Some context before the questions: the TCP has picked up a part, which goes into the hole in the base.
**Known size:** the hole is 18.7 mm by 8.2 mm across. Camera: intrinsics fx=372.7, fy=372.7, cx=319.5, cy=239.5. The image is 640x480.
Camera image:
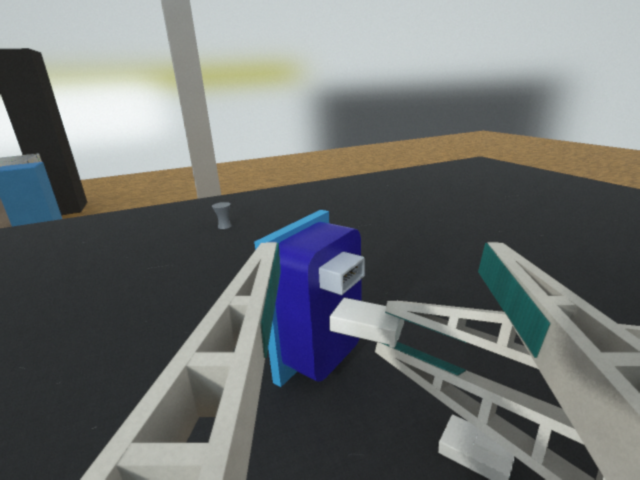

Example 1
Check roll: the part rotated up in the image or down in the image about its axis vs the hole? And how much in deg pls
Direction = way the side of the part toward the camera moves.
up, 3°

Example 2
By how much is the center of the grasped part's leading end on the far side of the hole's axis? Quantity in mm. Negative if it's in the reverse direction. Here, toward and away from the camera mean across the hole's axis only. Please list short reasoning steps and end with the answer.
Tip at (337, 313), hole at (353, 275)
Gap along the axis ≈ 2.3 mm
Pushed straight in, it lands at (332, 312)
Its miss has a component of 8.8 px toward the camera
Scale that way ≈ 1.01 px/mm
Offset = 8.8 / 1.01 = 8.7 mm
Answer: -8.7

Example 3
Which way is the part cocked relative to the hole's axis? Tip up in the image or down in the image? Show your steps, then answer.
Tip at (337, 313)
20 mm back along its center line: (380, 322)
If it were straight, that would be at (376, 327)
The difference has a component of 5.5 px up in the image
At about 2.36 px/mm, that's 5.5 / 2.36 = 2.3 mm
Its rear end leans asin(2.3 / 20) = 7° that way, so its tip points down in the image
Answer: down

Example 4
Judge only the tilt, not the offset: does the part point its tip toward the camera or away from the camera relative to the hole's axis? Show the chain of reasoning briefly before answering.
Tip at (337, 313)
20 mm back along its center line: (380, 322)
If it were straight, that would be at (376, 327)
The difference has a component of 3.4 px away from the camera
At about 0.9 px/mm, that's 3.4 / 0.9 = 3.8 mm
Its rear end leans asin(3.8 / 20) = 11° that way, so its tip points toward the camera
Answer: toward

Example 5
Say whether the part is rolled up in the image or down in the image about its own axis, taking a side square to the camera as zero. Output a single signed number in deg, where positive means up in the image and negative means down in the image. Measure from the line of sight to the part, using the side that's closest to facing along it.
-33

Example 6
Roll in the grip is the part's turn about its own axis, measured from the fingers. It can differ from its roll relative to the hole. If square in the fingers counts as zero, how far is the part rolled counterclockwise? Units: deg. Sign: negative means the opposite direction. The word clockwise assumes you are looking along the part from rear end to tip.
22
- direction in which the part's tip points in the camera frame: [-0.92, -0.13, 0.37]
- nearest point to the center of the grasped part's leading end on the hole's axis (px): (357, 276)
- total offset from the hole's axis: 21.1 mm
